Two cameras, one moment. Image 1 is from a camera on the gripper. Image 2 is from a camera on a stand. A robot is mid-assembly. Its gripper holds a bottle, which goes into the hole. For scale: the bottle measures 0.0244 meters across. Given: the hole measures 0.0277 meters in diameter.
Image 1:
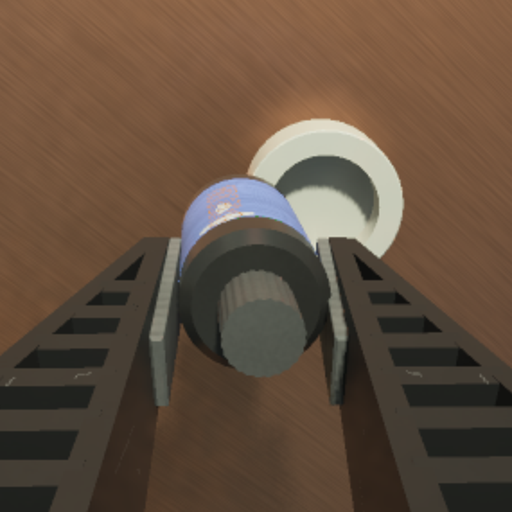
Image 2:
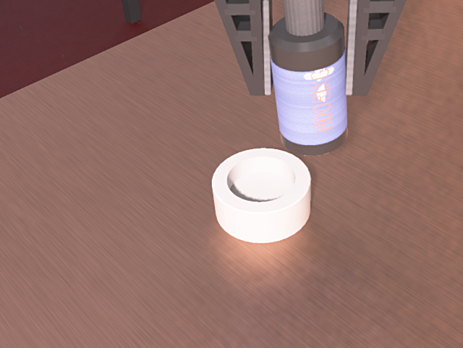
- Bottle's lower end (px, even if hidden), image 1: [238, 227]
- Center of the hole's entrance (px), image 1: [324, 210]
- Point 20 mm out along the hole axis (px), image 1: [333, 235]
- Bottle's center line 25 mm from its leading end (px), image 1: [246, 264]
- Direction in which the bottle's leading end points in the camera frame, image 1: [-0.10, -0.33, 0.94]
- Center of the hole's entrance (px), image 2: [260, 178]
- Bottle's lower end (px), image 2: [314, 138]
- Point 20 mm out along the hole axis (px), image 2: [258, 138]
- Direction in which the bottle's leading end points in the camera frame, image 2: [0.16, 0.73, 0.66]
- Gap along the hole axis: 22.6 mm
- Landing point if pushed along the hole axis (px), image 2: [313, 183]
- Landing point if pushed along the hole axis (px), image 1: [239, 200]
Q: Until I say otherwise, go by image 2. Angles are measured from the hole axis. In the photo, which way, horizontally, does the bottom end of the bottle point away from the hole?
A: Right
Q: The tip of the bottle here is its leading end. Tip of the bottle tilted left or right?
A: Right
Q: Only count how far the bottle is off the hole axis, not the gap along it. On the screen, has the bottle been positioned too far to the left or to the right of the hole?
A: It has been positioned too far to the right.
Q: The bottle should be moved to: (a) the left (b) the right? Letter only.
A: a
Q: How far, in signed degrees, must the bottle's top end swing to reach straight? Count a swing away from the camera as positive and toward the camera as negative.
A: +2°
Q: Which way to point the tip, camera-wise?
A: Toward the camera.
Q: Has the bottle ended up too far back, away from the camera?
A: No
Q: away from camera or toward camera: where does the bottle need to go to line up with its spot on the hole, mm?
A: away from camera, 4.0 mm
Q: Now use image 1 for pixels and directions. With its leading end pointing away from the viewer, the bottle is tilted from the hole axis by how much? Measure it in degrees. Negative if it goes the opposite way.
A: 1
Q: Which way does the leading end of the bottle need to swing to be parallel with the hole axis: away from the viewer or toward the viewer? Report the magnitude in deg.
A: 1° toward
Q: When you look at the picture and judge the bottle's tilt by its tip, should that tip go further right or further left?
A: The tip should go further right.
